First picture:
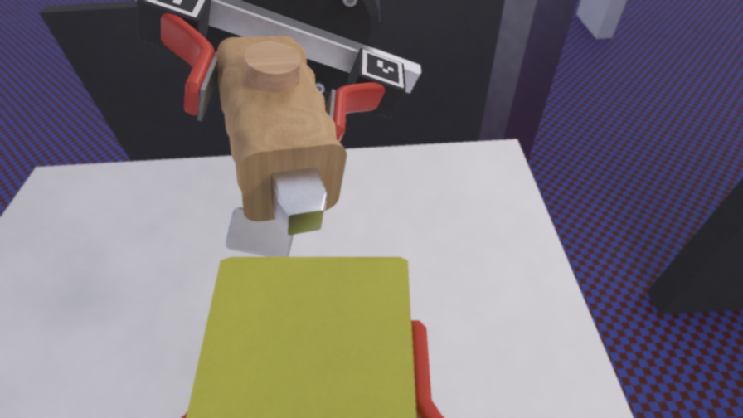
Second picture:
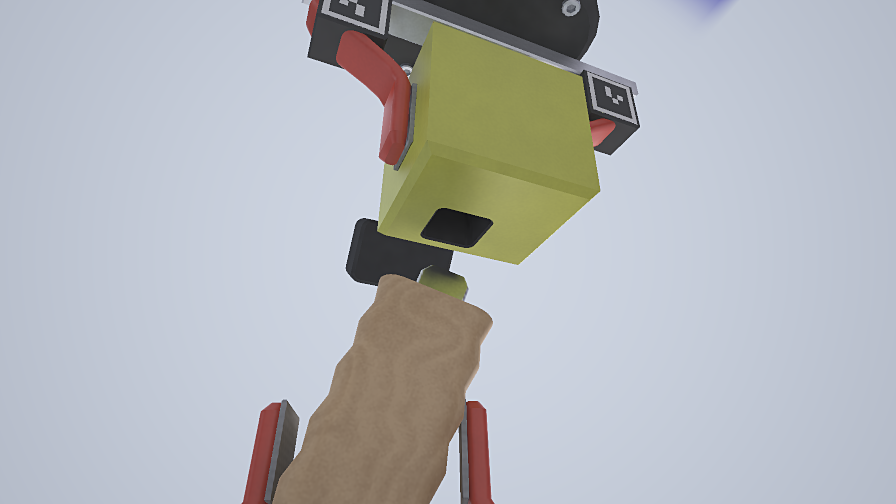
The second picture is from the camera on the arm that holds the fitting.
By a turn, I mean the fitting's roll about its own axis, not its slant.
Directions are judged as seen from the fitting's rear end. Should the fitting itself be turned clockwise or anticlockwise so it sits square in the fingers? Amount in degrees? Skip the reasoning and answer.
anticlockwise, 12°

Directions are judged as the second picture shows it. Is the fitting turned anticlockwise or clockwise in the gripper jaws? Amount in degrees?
clockwise, 12°

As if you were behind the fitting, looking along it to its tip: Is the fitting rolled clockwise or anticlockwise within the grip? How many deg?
clockwise, 12°

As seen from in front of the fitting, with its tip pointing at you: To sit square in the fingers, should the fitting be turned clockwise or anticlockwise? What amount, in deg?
clockwise, 12°
